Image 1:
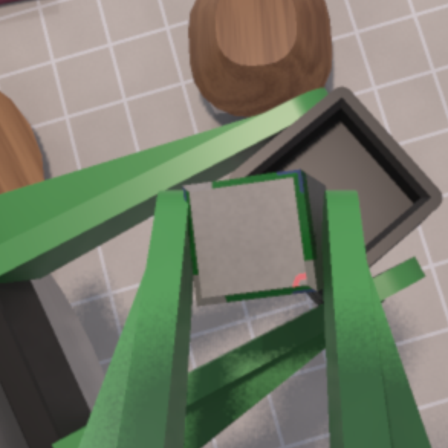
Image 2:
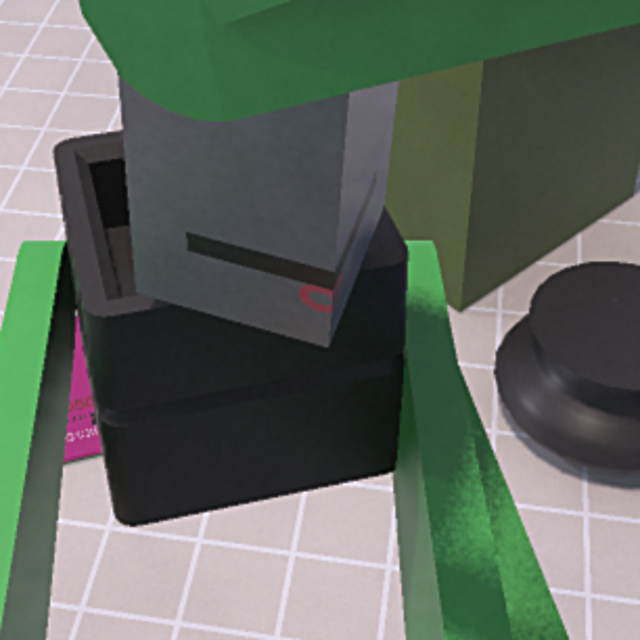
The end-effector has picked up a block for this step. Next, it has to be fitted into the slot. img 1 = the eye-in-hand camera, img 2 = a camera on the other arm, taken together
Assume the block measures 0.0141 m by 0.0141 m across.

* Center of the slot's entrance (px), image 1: [335, 189]
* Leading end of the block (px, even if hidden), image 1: [286, 238]
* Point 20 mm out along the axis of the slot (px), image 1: [344, 162]
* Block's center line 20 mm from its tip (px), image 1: [266, 238]
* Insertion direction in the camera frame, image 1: [0.01, 0.23, 0.97]
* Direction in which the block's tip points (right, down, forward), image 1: [0.15, 0.10, 0.98]
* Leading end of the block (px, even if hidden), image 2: [263, 256]
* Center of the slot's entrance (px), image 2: [218, 196]
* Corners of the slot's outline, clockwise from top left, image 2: [86, 152], [301, 118], [367, 245], [118, 289]
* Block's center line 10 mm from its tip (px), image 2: [266, 157]
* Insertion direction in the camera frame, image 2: [0.04, 0.83, 0.56]
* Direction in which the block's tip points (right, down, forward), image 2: [0.00, 0.72, 0.70]
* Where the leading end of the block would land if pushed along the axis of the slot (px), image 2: [264, 275]
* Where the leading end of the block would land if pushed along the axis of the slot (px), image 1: [286, 239]
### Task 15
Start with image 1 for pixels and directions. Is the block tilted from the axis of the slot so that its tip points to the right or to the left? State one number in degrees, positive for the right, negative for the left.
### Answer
+8
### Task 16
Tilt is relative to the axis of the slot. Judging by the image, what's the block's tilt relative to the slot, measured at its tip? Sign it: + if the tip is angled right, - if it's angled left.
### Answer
8°
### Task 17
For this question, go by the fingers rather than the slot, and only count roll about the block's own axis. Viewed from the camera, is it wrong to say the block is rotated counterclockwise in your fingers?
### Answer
No
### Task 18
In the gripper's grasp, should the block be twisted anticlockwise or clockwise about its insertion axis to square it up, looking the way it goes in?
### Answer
Clockwise
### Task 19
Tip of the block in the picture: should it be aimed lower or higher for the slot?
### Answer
lower
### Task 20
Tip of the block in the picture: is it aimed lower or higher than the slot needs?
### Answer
higher
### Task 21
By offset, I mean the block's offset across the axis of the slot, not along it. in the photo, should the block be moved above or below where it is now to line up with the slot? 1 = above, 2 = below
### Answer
1
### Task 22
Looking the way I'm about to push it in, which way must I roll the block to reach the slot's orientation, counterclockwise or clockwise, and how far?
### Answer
Counterclockwise, 33°.
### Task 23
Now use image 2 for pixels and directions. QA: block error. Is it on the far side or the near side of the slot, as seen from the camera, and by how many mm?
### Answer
Near side, 10.4 mm
